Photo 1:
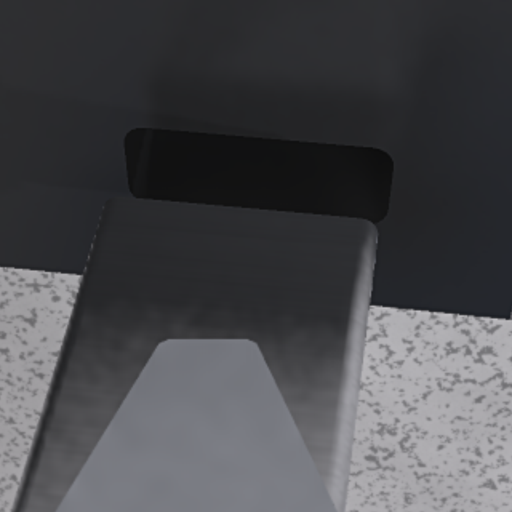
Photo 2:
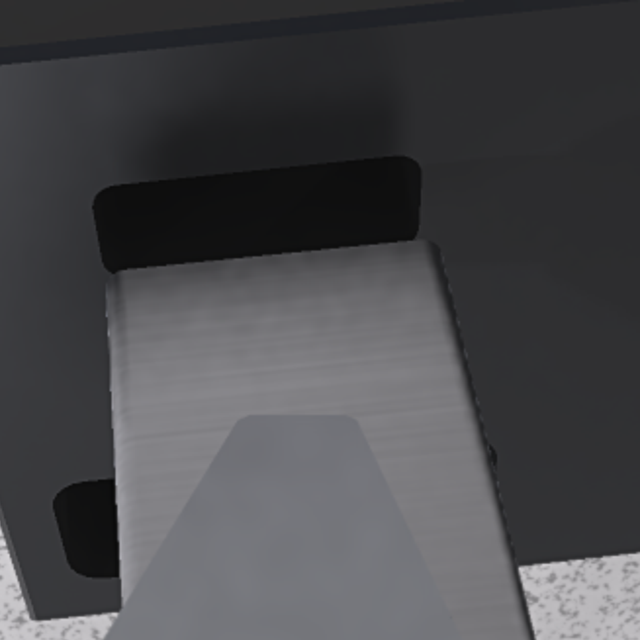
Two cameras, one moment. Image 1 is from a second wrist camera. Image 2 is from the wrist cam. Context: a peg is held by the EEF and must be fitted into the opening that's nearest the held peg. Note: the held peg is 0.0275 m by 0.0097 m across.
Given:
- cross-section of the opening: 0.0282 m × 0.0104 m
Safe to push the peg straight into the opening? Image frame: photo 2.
Yes. It's lined up and straight, so guide it straight in.
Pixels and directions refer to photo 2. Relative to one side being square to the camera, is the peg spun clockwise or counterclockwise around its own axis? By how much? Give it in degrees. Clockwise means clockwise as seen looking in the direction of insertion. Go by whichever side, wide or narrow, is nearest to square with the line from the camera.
4° clockwise
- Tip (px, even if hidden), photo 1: (240, 235)
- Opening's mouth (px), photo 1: (256, 177)
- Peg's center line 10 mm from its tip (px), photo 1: (225, 307)
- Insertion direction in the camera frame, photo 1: [0.18, -0.81, 0.55]
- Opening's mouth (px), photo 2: (259, 218)
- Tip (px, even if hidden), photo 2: (274, 288)
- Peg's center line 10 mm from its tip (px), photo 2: (287, 376)
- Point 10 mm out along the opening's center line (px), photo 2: (271, 299)
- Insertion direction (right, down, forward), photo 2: [-0.11, -0.82, 0.57]
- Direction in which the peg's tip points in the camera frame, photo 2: [-0.10, -0.82, 0.57]
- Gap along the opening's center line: 8.8 mm
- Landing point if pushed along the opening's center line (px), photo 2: (263, 217)
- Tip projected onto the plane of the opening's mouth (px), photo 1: (253, 176)
